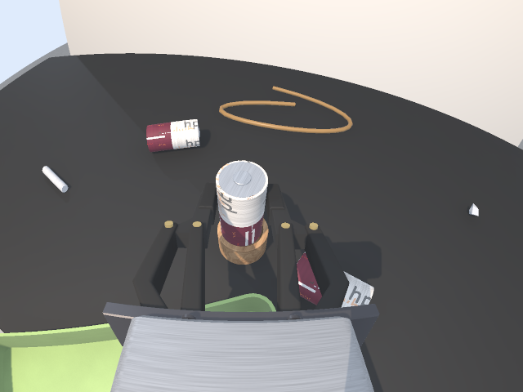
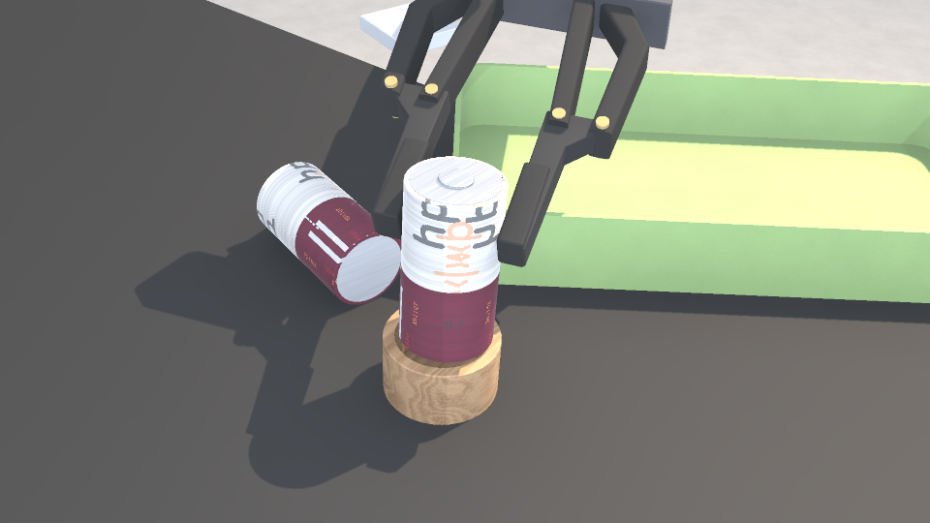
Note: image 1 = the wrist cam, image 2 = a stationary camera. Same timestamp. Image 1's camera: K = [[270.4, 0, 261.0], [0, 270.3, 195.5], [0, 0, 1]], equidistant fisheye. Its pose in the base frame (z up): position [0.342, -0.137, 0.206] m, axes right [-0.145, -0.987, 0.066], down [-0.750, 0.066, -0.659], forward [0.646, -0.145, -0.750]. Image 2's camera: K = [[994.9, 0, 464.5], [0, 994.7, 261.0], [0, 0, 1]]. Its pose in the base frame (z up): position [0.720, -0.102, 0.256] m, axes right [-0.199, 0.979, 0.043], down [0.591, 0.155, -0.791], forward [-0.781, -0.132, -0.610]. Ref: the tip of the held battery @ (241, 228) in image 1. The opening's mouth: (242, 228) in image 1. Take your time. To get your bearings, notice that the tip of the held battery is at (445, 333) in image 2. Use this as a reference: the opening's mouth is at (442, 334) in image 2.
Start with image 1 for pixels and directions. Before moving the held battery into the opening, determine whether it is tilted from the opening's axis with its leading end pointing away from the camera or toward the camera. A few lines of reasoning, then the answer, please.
Leading end at (241, 228)
50 mm back along its center line: (241, 189)
If it were straight, that would be at (241, 185)
The difference has a component of 3.6 px toward the camera
At about 1.11 px/mm, that's 3.6 / 1.11 = 3.2 mm
Its top leans asin(3.2 / 50) = 4° that way, so its leading end points away from the camera
Answer: away
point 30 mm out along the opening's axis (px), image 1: (243, 205)
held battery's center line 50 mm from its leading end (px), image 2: (454, 210)
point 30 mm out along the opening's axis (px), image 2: (444, 267)
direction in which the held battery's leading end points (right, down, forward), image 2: [-0.06, 0.83, 0.56]
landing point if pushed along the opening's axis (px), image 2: (445, 335)
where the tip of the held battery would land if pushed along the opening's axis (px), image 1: (241, 229)
